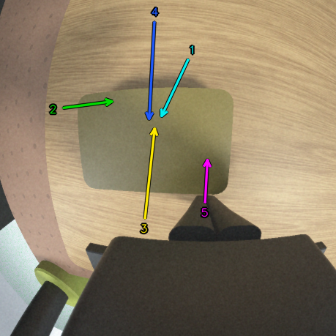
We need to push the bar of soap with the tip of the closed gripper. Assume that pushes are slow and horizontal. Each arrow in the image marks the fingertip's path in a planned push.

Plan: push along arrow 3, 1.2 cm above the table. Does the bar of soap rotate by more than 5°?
No.
